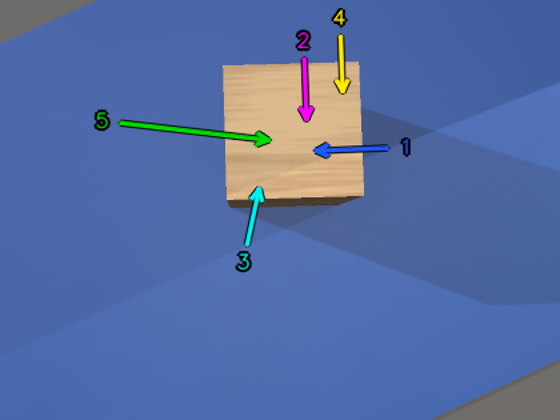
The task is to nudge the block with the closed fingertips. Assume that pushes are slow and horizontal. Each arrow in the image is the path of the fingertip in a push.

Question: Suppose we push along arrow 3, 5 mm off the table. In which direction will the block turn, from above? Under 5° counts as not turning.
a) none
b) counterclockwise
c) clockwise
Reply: c
